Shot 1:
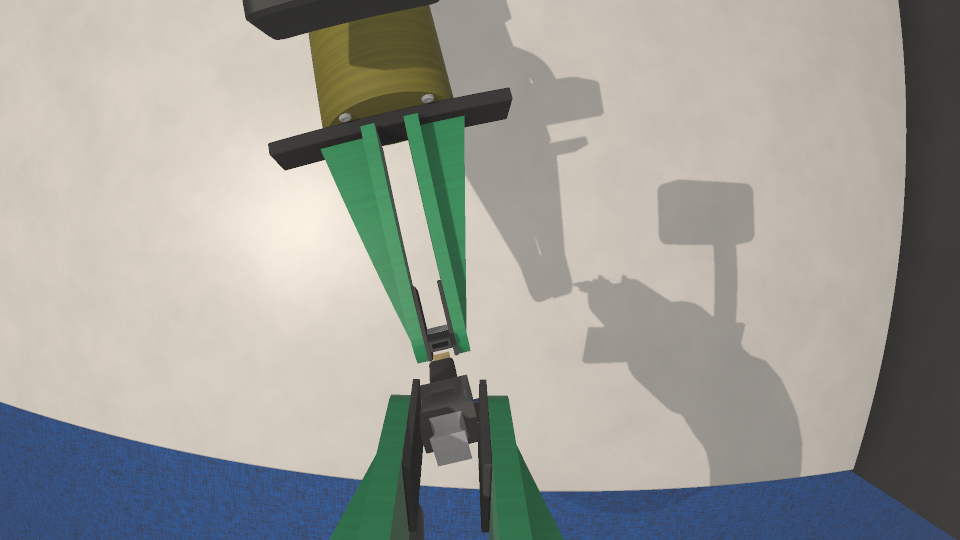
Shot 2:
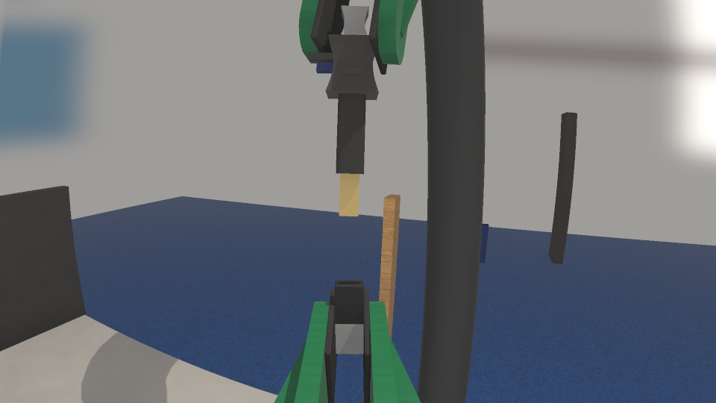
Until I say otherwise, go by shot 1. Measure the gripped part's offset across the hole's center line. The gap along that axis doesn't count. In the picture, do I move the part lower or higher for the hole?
Move it lower in the picture.
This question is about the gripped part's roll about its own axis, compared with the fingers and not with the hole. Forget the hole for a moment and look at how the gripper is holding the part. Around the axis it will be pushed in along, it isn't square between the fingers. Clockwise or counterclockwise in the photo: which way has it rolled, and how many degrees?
counterclockwise, 13.4 degrees
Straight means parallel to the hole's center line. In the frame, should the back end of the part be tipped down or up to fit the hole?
up
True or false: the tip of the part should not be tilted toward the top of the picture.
True
